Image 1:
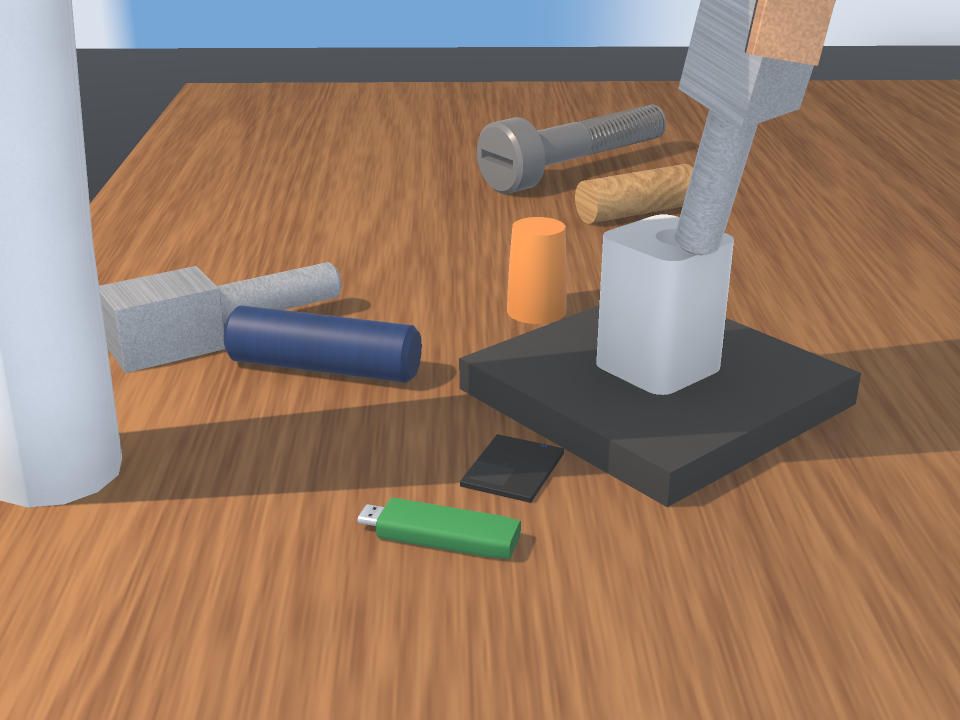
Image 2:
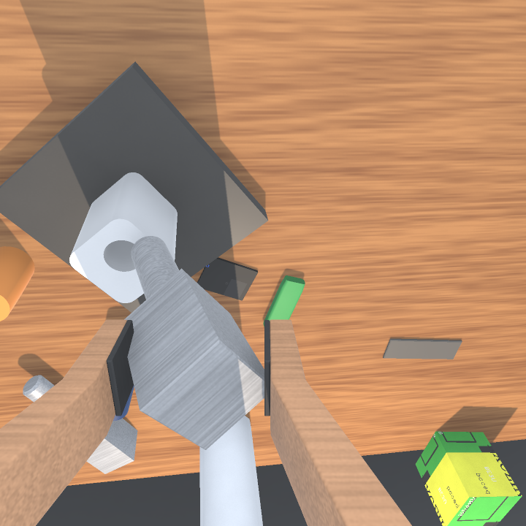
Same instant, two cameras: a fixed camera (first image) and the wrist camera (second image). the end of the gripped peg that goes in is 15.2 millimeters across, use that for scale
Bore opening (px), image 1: [679, 237]
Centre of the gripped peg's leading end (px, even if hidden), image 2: [148, 250]
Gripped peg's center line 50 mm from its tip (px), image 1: [735, 110]
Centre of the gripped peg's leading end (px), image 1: [696, 244]
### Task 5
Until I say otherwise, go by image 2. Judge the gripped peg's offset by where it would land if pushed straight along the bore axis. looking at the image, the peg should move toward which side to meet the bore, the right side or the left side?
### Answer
the left side
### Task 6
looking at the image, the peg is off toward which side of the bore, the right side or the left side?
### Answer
the right side
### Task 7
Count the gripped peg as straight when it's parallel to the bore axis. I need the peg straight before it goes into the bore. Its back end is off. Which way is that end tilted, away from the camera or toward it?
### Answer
Toward the camera.
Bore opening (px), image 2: [123, 256]
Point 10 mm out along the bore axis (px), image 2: [120, 269]
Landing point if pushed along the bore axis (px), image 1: [695, 249]
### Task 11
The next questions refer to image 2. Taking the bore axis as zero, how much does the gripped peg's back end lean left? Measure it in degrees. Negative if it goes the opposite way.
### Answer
-13
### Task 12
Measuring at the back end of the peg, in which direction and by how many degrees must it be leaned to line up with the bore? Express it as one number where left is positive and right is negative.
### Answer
+13°
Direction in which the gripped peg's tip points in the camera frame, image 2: [-0.38, -0.43, 0.82]
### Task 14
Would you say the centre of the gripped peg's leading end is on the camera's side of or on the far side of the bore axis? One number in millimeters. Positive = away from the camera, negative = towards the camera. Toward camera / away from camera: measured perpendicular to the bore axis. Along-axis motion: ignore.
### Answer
-6
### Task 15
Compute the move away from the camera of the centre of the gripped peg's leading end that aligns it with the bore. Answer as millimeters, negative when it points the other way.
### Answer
6
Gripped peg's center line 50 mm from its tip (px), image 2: [174, 311]
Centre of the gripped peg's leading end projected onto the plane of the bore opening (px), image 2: [149, 248]
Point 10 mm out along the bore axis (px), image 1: [681, 209]
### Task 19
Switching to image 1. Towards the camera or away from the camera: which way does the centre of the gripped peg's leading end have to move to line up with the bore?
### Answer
Away
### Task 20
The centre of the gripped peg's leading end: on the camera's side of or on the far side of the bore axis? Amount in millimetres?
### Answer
Camera's side, 10 mm
